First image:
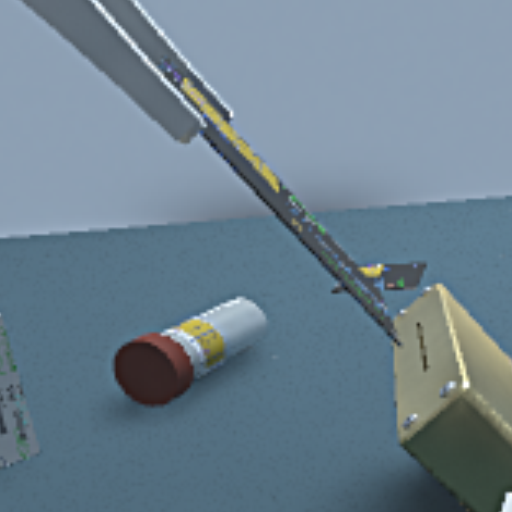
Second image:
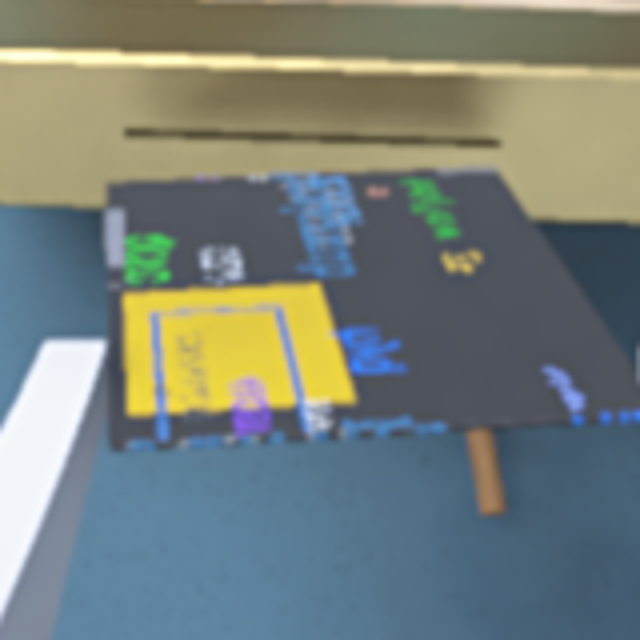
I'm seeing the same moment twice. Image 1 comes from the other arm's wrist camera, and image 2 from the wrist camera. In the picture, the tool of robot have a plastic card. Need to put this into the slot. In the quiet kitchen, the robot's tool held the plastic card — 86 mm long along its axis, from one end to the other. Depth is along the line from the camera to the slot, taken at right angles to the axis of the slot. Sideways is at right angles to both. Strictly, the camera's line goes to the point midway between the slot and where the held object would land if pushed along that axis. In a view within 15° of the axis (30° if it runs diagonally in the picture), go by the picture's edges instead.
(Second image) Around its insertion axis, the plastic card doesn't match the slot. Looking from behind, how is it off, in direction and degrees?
Counter-clockwise by 2°
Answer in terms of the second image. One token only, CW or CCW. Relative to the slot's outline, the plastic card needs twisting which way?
CW
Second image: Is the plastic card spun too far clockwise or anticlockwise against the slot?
anticlockwise
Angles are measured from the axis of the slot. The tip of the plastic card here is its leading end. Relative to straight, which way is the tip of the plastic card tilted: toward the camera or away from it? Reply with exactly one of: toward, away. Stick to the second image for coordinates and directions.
away
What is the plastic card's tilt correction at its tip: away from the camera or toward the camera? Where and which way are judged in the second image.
The tip needs 3° toward the camera.
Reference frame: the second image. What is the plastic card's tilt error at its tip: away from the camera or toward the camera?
The tip is off by 3° away from the camera.
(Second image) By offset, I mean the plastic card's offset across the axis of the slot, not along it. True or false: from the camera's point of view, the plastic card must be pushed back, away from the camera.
False
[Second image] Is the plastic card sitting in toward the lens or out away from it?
out
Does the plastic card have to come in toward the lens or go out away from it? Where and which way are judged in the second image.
in
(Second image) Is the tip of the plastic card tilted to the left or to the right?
The tip is tilted to the left.
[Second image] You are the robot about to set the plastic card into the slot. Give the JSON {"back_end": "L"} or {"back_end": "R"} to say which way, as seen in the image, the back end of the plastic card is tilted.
{"back_end": "R"}
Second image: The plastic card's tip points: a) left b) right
a
